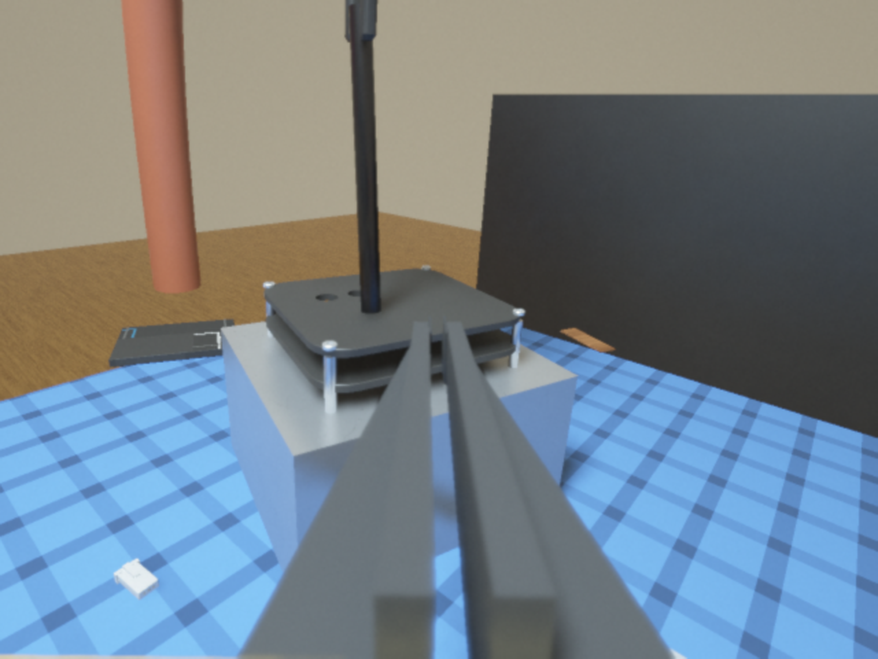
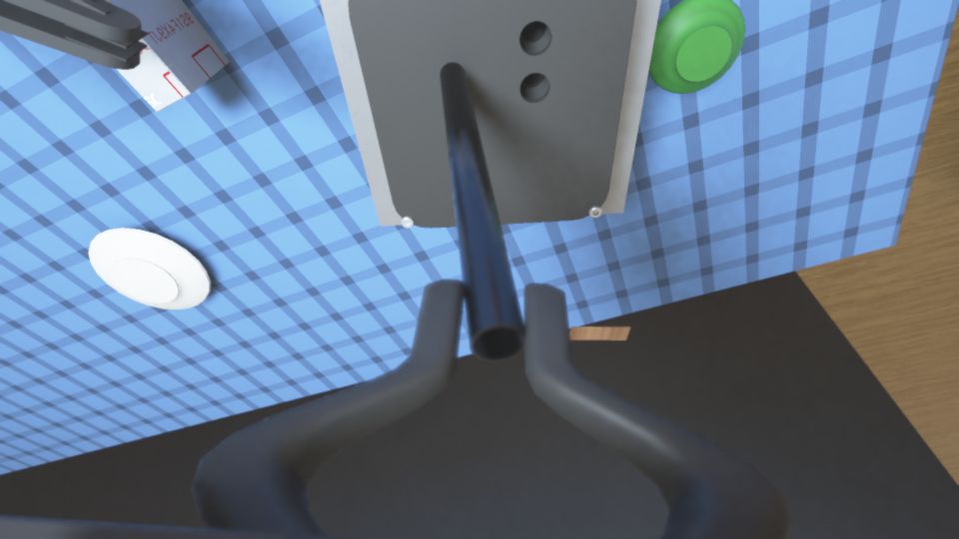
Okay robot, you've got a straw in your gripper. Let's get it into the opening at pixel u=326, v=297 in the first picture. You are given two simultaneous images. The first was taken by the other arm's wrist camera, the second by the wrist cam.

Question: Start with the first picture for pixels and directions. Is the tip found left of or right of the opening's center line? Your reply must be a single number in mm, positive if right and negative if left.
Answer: 22.5

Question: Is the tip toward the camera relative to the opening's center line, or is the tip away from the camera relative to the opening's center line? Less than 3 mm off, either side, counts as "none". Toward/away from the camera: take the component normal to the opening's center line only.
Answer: toward

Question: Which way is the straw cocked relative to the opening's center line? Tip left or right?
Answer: right

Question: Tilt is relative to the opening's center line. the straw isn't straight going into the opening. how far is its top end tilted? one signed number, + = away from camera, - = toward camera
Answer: +5°

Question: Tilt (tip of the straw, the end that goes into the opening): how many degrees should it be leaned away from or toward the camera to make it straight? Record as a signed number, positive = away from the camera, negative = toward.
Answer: 5°
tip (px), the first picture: (371, 311)
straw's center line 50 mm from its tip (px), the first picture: (367, 208)
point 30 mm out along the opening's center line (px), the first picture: (325, 242)
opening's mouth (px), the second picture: (535, 38)
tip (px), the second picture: (452, 75)
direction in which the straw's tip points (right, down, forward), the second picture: [-0.10, -0.66, 0.74]
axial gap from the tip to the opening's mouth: 1.4 mm
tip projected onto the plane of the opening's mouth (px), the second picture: (452, 74)
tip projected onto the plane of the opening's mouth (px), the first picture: (371, 313)
